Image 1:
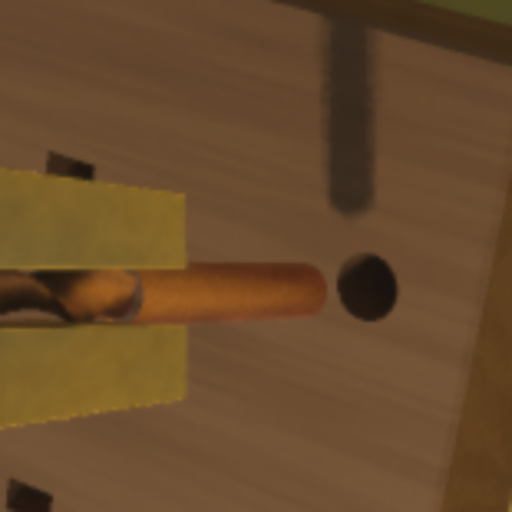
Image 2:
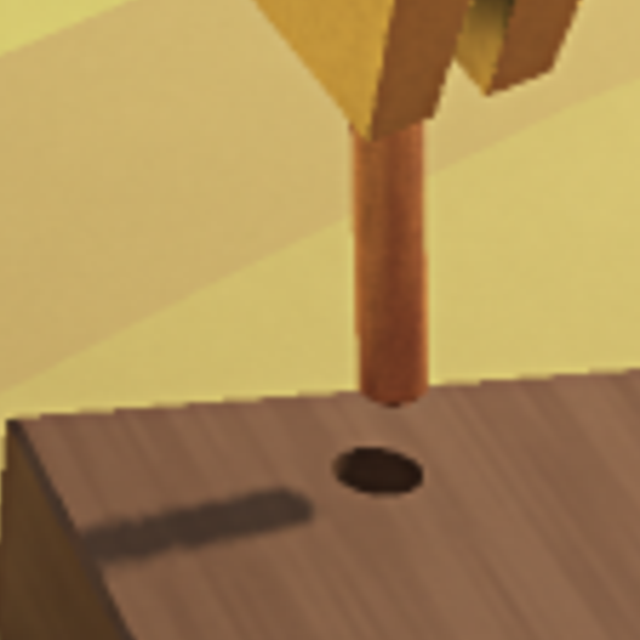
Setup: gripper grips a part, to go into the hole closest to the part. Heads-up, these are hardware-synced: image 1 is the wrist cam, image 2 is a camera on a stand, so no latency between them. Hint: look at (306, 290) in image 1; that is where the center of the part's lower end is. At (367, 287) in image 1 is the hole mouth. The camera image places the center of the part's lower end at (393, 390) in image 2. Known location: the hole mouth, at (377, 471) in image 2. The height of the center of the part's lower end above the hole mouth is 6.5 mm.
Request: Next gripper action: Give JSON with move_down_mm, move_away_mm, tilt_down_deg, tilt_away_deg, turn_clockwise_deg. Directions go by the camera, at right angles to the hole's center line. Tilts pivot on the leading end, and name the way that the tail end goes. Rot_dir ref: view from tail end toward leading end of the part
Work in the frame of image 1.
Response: {"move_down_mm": 1.1, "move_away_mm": -1.2, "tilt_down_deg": 8, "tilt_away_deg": 2, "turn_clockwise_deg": 0}
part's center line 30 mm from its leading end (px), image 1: (49, 294)
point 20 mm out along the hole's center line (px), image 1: (221, 332)
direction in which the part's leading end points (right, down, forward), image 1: [0.49, -0.09, 0.87]
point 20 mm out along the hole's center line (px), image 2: (414, 171)
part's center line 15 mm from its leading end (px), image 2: (388, 171)
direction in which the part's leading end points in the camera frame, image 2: [0.08, 0.86, 0.50]
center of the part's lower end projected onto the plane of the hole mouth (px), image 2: (381, 486)
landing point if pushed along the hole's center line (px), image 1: (350, 277)
